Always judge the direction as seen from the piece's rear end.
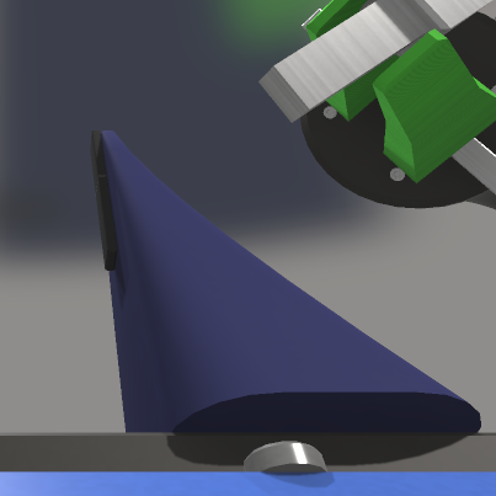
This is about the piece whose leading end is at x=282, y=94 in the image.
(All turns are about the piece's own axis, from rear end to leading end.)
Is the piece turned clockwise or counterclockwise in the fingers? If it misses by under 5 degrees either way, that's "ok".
Counterclockwise
